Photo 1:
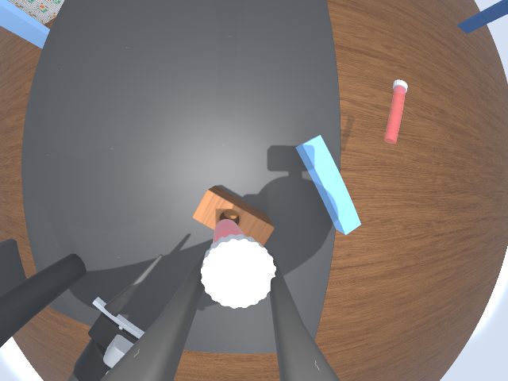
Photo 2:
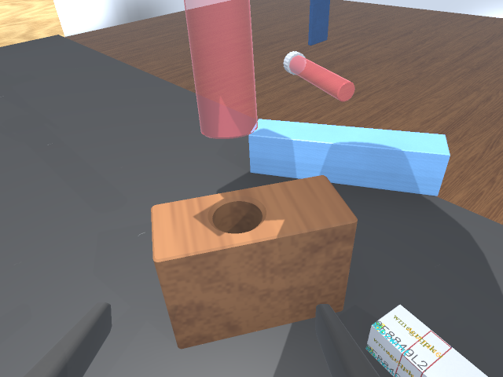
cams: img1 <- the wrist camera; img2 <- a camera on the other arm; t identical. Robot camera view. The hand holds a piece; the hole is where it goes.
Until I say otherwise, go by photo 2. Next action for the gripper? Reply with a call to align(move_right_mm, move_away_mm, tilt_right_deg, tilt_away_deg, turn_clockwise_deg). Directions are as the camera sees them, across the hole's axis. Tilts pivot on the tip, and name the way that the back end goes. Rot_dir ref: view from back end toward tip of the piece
align(0.2, -0.2, 1, -11, 0)
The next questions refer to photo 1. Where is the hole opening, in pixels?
(229, 220)
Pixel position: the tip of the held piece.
(226, 230)
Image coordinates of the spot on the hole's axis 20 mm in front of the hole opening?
(228, 224)
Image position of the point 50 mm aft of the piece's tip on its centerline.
(229, 240)
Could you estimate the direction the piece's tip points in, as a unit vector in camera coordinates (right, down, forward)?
[-0.17, 0.05, 0.98]
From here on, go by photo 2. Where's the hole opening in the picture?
(237, 213)
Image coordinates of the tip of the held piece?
(229, 131)
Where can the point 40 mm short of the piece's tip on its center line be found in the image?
(219, 26)
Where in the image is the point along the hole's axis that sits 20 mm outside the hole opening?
(234, 179)
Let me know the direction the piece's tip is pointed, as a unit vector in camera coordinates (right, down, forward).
[0.08, 0.90, 0.42]
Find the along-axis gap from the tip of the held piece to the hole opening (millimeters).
44 mm
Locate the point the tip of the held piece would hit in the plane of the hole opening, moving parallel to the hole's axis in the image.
(236, 213)
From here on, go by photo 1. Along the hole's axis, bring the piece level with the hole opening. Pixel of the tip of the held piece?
(229, 219)
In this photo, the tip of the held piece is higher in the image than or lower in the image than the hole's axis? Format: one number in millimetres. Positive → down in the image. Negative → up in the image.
0
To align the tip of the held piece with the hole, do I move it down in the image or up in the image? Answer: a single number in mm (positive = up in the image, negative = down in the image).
0
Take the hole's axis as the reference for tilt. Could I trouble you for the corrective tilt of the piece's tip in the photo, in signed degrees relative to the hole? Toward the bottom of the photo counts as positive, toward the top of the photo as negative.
-9°
